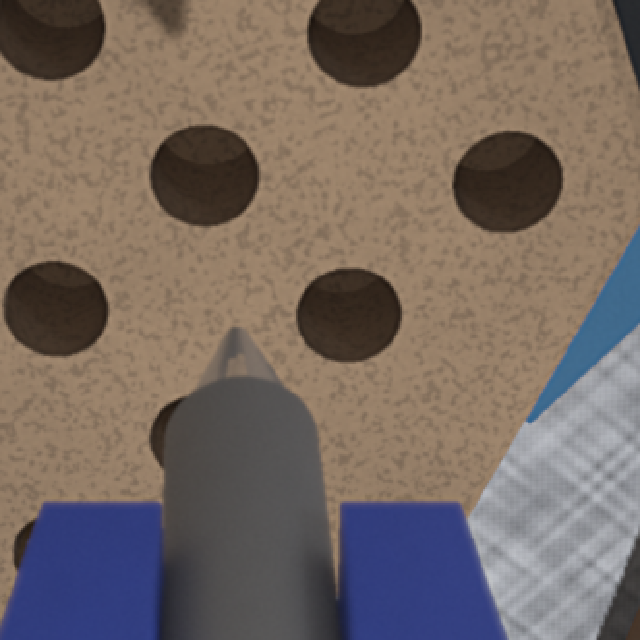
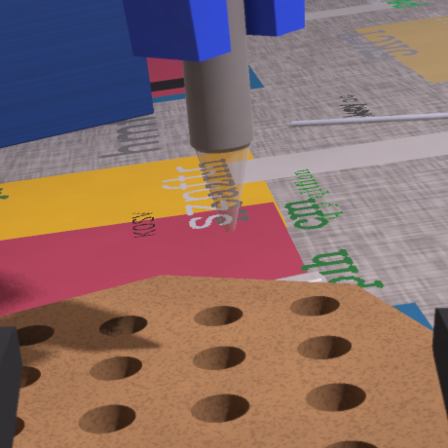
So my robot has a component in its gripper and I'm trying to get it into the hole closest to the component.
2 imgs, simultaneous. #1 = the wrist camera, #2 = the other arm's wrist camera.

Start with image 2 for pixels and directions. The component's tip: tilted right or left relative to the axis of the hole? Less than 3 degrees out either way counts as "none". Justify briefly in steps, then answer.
Tip at (229, 230)
30 mm back along its center line: (217, 85)
If it were straight, that would be at (212, 85)
The difference has a component of 4.4 px right
At about 5.14 px/mm, that's 4.4 / 5.14 = 0.9 mm
Its tail end leans asin(0.9 / 30) = 2° that way, so its tip points left
=> none

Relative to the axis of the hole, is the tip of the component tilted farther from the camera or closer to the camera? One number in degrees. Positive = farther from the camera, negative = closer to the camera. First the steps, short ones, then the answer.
If it were straight, the component would be seen about 71° from end-on
It's seen about 71° from end-on
Its tail end leans 71 - 71 = 0°
=> 0

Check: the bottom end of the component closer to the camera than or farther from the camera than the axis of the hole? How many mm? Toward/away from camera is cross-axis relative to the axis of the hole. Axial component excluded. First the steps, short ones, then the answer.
Image 2: tip at (229, 230), hole at (219, 357)
Image 1: tip at (236, 337), hole at (204, 176)
Let g be the gap along the axis, d the offset away from image 2's camera, and s the offset to the right in image 2
s ≈ 5.3 mm
In image 2 it looks 25.6 mm out along the axis: 0.9 g + 0.43 d - 0.01 s = 25.6
In image 1 it looks 14.5 mm out along the axis: 0.38 g - 0.7 d + 0.61 s = 14.5
Solving: g = 28.7 mm, d = -0.5 mm
=> Closer, 0.5 mm
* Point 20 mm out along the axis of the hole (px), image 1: (200, 256)
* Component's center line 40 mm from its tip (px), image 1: (249, 596)
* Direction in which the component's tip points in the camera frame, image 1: [-0.03, -0.46, 0.89]
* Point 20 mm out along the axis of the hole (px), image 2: (208, 271)
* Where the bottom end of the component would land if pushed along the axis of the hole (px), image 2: (244, 356)
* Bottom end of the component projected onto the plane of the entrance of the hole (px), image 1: (237, 212)

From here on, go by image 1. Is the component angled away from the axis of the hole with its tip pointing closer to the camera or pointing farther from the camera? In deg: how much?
Closer, 1 degree
